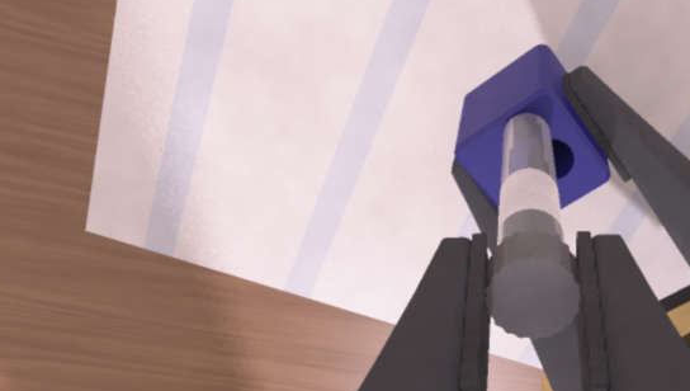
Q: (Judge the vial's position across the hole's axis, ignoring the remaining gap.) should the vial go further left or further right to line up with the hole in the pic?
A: further right
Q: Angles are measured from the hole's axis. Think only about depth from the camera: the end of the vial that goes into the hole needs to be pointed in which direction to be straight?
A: Toward the camera
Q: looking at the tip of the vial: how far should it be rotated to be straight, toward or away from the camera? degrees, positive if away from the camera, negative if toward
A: -6°
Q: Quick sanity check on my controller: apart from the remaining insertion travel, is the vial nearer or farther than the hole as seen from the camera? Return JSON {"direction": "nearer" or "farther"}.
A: {"direction": "nearer"}
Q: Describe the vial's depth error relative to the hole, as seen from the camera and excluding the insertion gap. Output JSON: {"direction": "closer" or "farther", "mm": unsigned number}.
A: {"direction": "closer", "mm": 8.7}
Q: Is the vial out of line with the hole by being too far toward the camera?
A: Yes
